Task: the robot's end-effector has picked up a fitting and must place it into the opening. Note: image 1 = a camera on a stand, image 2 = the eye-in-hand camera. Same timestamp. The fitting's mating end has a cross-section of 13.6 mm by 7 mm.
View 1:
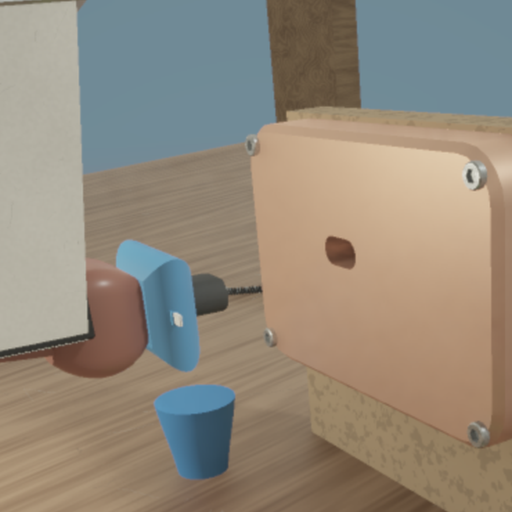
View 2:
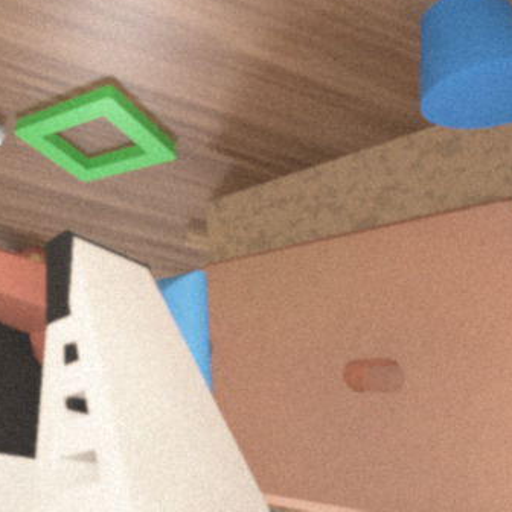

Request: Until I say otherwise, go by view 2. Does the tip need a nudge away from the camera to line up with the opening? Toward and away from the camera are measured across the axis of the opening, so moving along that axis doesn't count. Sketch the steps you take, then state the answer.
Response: View 2: tip at x=187, y=349, opening at x=372, y=375
View 1: tip at x=216, y=291, opening at x=340, y=252
Let g be the gap along the axis, d the offset away from view 2's camera, and s the offset downward in view 2
s ≈ 7.8 mm
In view 2 it looks 33.4 mm out along the axis: 0.46 g + 0.88 d - 0.05 s = 33.4
In view 1 it looks 26.9 mm out along the axis: 0.86 g - 0.43 d - 0.28 s = 26.9
Solving: g = 42.0 mm, d = 16.4 mm
=> no
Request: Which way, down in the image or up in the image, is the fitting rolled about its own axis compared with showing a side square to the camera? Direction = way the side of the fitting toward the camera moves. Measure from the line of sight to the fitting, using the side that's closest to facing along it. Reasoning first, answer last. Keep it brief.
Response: Across its tip, its midline runs from x=187, y=334 to x=187, y=366
Square to the camera, that would run from x=190, y=334 to x=184, y=365
So it's rolled about 19° up in the image
=> up
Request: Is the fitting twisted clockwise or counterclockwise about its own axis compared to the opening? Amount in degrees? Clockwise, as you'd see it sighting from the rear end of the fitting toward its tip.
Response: counterclockwise, 2 deg
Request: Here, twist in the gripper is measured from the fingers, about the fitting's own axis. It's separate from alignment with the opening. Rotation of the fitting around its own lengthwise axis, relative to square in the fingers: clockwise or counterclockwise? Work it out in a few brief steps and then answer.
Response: Across its tip, its midline runs from x=187, y=334 to x=187, y=366
Square in the fingers, that would run from x=184, y=334 to x=190, y=365
So it's rolled about 11° clockwise
=> clockwise
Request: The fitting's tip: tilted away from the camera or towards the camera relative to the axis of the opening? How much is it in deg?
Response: away, 4 deg
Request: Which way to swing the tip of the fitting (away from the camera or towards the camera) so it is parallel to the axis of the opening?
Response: towards
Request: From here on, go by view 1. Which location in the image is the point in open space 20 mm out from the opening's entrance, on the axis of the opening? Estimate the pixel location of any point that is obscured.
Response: x=268, y=267
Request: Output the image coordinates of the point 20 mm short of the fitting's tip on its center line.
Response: x=125, y=309
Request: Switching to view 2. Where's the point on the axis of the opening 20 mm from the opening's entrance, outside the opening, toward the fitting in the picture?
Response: x=322, y=356
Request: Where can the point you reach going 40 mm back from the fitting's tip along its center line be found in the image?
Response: x=46, y=301
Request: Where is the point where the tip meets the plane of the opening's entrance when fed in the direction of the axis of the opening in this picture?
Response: x=301, y=386
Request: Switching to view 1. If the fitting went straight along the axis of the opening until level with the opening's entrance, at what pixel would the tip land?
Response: x=381, y=254
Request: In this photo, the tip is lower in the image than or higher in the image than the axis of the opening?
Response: lower
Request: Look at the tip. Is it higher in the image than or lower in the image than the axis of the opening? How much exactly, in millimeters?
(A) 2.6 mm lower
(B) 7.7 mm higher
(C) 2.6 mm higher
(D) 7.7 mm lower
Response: A
